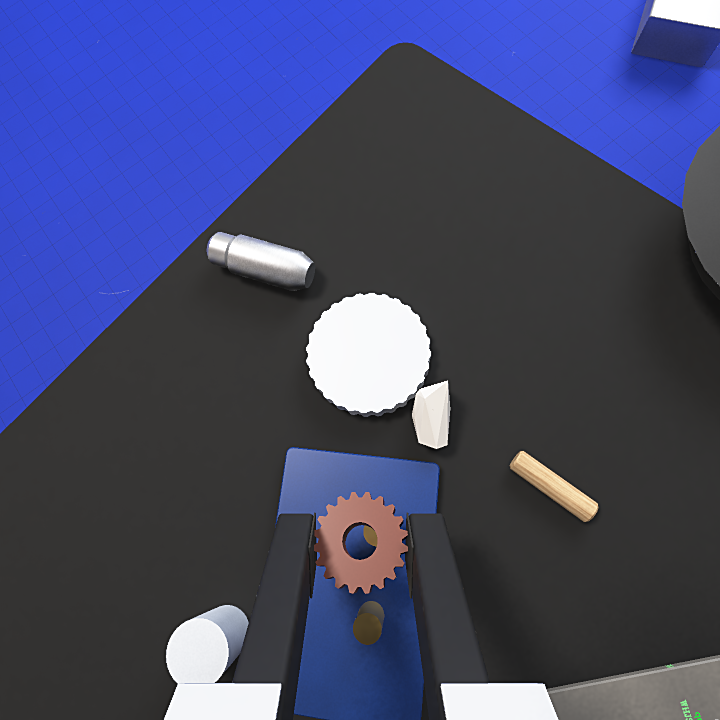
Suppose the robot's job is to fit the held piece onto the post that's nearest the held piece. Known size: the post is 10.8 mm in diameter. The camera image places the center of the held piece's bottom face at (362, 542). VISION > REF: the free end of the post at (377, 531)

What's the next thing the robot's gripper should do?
Swing the held piece's tail end 9.0° down in the image, pivoting on its leading end. Move the held piece 4.1 mm right and 2.4 mm up in the image. Then guide it straight on.
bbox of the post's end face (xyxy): [363, 517, 390, 546]
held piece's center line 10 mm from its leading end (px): (359, 540)
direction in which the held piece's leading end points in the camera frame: [0.08, 0.40, 0.91]

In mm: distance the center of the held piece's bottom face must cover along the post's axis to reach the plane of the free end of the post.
Unclear from nearly end-on: probably 3 to 24 mm. A side view would settle it.
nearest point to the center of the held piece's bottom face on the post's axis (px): (373, 535)
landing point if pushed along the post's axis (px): (366, 538)
